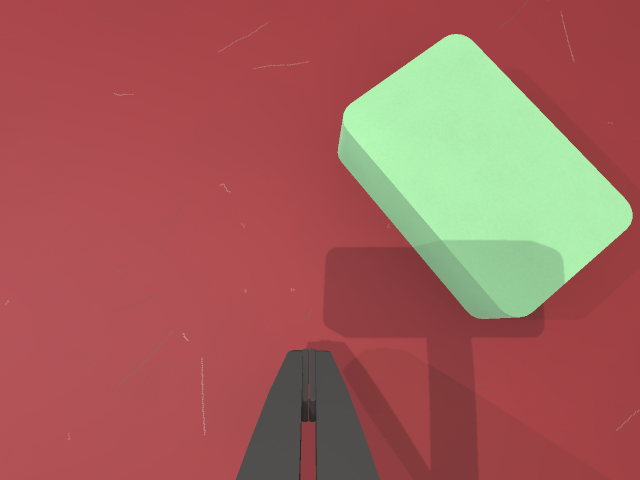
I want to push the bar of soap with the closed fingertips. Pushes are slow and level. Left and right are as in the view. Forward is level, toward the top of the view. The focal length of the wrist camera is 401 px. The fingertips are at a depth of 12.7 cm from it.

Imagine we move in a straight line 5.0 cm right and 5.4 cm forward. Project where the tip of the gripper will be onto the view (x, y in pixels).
[453, 197]

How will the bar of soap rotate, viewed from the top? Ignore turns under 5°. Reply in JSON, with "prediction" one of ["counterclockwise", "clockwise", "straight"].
{"prediction": "straight"}

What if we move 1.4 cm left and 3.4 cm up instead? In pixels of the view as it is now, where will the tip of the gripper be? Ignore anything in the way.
[248, 371]

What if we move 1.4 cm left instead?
[265, 359]

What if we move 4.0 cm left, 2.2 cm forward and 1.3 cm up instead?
[174, 286]

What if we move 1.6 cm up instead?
[309, 364]
